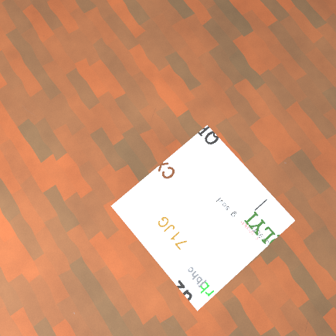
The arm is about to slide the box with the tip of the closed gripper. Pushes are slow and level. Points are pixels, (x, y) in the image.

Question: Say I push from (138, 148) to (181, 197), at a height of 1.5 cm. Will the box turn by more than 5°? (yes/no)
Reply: no
